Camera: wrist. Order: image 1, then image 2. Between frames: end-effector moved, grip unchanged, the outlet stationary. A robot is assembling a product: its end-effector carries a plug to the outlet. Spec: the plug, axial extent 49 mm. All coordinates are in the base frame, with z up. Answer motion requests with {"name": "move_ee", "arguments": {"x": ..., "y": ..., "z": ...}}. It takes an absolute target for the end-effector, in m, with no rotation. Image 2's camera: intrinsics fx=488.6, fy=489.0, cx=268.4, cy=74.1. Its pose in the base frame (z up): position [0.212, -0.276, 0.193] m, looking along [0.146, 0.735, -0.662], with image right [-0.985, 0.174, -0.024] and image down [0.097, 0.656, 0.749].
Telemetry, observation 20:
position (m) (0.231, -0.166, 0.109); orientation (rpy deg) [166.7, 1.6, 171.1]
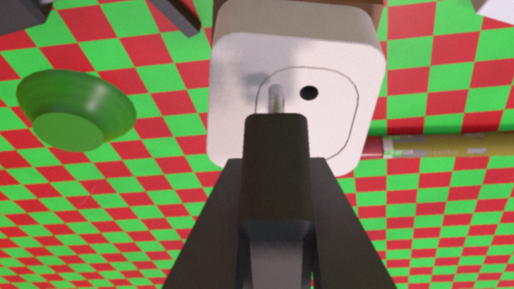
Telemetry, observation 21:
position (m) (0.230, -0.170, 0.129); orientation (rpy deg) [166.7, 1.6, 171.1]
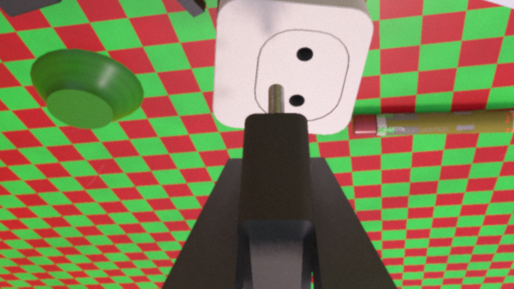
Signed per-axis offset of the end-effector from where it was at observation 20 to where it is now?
(-0.001, -0.004, 0.020)
